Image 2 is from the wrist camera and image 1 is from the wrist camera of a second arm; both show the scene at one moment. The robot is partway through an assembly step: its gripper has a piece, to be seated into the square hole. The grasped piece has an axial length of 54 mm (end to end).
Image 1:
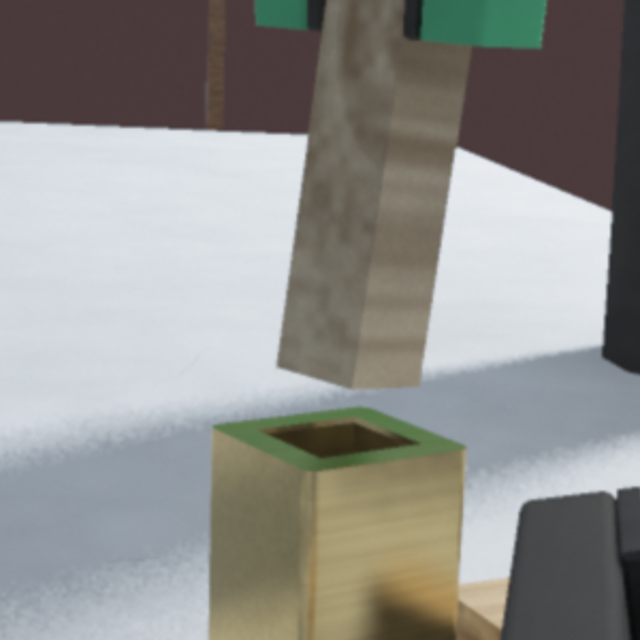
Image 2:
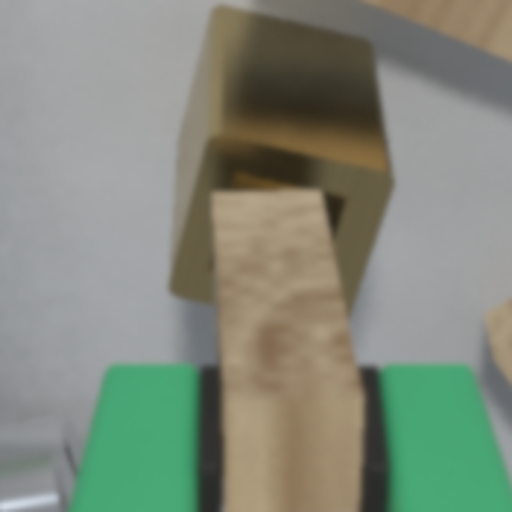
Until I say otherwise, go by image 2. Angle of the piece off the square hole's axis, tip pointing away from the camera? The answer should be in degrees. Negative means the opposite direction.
7
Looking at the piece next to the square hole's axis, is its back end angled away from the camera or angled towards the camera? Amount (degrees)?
Towards, 7°
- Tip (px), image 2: x=266, y=241
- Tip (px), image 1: x=348, y=377
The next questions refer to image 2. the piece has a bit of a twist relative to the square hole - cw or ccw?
ccw
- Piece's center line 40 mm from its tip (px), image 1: x=393, y=65
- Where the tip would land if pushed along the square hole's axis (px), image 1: x=346, y=429
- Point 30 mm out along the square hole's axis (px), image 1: x=347, y=202
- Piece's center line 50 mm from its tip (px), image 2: x=290, y=439
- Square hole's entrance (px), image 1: x=339, y=436
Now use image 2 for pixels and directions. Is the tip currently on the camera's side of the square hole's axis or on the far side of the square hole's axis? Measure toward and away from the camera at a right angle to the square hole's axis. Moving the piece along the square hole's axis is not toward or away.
Camera's side
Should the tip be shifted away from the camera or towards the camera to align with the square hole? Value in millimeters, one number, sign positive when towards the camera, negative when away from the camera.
-3.4
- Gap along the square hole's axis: 7.0 mm
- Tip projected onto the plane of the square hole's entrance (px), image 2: x=265, y=213
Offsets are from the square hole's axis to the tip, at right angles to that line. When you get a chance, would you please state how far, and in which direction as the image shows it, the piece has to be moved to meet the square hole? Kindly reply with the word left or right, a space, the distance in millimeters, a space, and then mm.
right 1.6 mm
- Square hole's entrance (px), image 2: x=279, y=236
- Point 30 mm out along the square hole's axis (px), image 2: x=284, y=366
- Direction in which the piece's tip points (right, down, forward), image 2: [-0.04, -0.50, 0.87]
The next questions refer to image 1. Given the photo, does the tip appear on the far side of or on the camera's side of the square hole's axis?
Far side
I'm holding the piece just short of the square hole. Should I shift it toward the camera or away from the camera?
I should shift it toward the camera.
